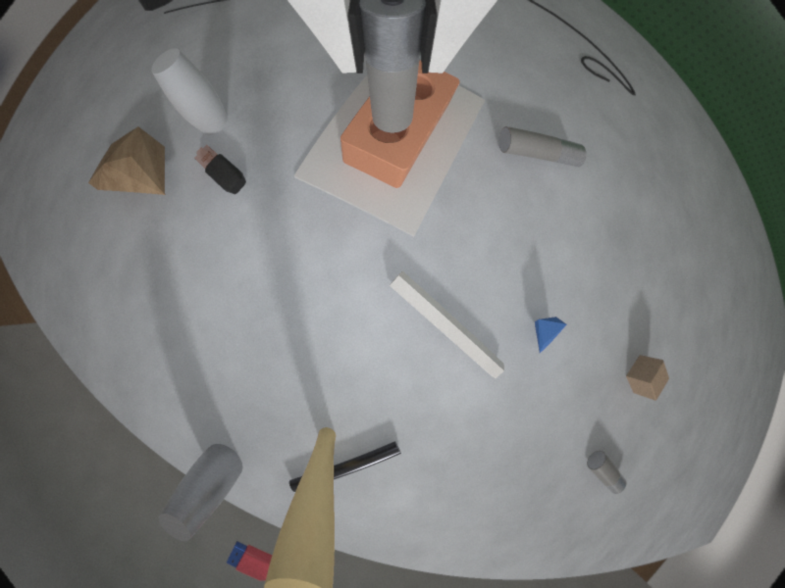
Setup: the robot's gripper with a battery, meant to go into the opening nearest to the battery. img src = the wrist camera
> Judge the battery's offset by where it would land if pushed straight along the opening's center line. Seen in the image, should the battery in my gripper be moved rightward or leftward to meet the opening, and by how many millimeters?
Leftward, 1.1 mm
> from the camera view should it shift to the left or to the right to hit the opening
to the left
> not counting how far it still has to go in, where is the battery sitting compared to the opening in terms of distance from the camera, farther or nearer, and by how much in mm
nearer, 6.4 mm
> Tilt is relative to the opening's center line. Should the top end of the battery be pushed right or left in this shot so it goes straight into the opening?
Right.
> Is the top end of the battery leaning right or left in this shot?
Left.
